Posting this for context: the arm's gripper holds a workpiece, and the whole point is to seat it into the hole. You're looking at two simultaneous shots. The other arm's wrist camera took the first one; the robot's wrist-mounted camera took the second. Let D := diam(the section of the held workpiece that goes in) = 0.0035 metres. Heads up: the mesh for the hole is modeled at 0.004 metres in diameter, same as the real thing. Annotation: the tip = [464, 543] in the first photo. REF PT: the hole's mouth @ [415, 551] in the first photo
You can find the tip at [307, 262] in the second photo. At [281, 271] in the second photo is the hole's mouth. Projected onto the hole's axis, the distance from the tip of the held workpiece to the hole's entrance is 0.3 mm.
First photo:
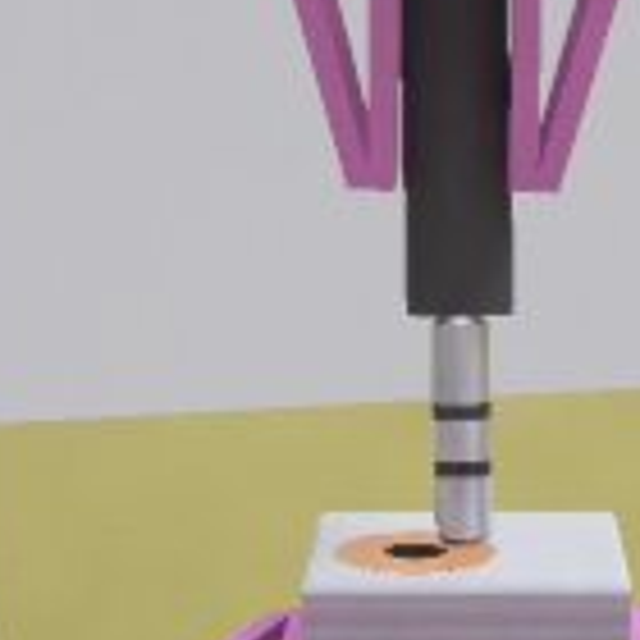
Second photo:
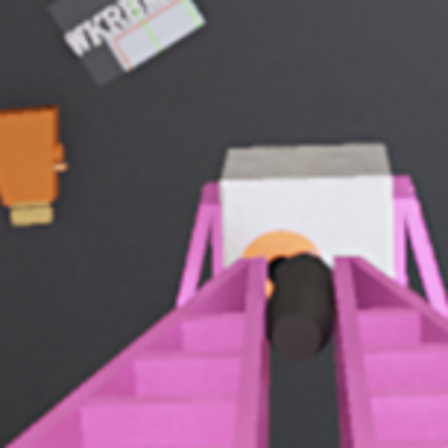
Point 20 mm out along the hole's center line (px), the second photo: [278, 322]
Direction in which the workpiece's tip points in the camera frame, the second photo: [0.03, -0.12, 0.99]
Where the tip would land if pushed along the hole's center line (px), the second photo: [307, 262]
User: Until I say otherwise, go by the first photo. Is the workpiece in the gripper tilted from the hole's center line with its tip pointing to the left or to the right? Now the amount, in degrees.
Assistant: Right, 1 deg
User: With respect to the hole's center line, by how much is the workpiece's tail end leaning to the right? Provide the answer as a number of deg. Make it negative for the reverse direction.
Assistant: -1
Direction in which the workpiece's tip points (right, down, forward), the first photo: [0.02, 0.99, 0.15]
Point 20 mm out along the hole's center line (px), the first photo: [413, 223]
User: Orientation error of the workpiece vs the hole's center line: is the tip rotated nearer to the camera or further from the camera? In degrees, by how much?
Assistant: Nearer, 6 deg
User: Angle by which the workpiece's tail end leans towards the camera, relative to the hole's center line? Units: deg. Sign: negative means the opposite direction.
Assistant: -6
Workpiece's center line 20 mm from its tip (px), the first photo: [458, 214]
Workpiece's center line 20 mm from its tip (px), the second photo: [303, 291]
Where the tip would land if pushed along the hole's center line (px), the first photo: [464, 547]
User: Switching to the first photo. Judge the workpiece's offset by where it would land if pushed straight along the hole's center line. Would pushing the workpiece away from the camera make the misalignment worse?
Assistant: Yes
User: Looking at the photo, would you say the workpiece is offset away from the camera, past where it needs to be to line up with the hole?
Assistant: Yes
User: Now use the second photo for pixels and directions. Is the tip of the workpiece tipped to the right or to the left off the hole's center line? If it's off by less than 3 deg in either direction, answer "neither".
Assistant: neither
